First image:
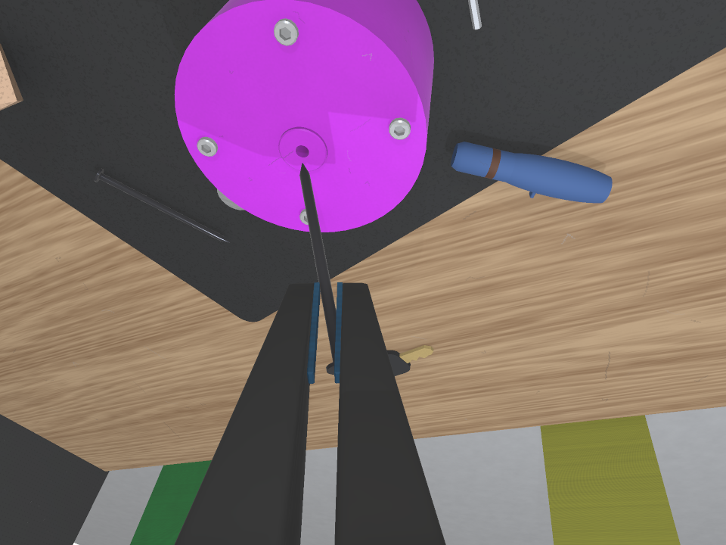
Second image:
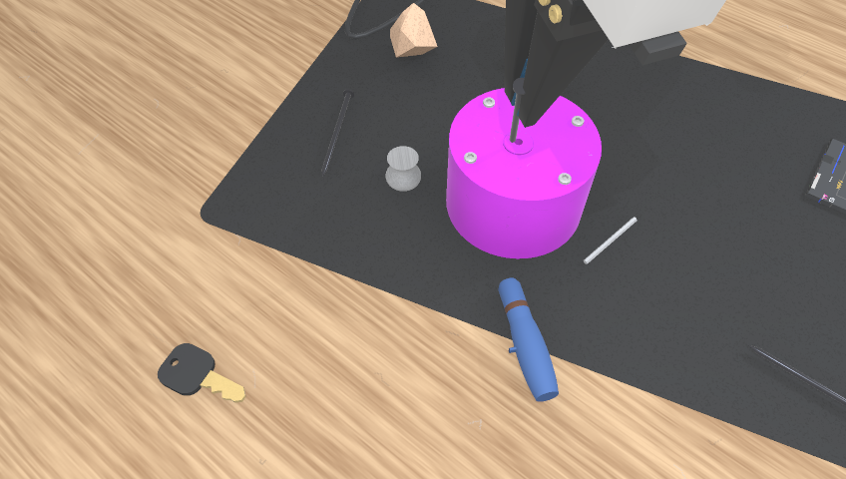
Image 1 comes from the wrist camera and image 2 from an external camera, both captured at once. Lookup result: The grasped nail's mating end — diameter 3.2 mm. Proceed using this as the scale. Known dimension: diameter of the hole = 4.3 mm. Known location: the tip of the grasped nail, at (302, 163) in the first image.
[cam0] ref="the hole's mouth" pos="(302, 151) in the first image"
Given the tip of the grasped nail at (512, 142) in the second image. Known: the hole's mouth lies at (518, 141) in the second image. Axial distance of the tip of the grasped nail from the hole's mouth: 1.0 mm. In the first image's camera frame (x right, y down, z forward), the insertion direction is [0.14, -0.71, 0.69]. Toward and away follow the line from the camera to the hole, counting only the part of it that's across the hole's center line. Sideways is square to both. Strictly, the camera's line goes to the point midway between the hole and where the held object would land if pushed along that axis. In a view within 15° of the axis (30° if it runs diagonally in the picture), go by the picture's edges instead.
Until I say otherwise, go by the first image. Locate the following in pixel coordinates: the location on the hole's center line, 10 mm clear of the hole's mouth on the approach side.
(294, 169)
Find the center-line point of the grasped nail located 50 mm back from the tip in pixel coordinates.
(328, 300)
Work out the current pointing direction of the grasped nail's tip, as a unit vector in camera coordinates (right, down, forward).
[-0.20, -0.84, 0.50]
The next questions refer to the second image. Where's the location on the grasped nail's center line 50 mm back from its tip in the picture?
(518, 104)
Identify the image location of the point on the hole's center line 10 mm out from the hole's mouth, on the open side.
(520, 128)
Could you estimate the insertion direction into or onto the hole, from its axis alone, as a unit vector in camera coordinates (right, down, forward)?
[-0.01, 0.56, 0.83]
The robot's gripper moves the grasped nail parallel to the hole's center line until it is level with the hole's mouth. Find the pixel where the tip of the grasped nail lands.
(511, 143)
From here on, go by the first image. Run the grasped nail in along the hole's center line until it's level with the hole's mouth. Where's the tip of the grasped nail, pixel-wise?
(303, 161)
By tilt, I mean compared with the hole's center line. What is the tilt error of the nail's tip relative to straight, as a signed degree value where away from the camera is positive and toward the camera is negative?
-5°
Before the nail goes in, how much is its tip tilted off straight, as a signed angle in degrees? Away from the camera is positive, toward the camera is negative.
-5°
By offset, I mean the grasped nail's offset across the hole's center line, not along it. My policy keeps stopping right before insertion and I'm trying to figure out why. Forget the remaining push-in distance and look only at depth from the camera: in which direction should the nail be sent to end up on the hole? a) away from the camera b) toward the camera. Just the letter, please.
b
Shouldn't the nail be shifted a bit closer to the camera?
Yes
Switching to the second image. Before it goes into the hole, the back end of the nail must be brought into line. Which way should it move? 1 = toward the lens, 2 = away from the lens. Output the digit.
2
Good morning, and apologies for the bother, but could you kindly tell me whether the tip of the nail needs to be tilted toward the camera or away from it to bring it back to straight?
Toward
